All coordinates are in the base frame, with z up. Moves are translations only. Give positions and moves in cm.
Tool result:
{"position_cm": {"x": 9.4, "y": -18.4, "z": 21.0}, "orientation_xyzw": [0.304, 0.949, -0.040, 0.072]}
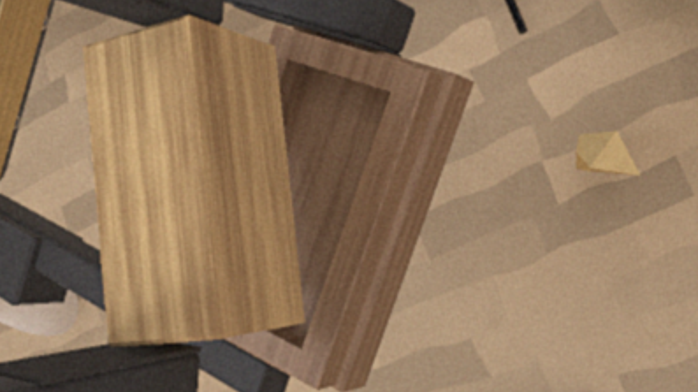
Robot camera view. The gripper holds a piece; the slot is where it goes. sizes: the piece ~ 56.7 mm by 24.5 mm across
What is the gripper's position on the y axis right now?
-18.4 cm
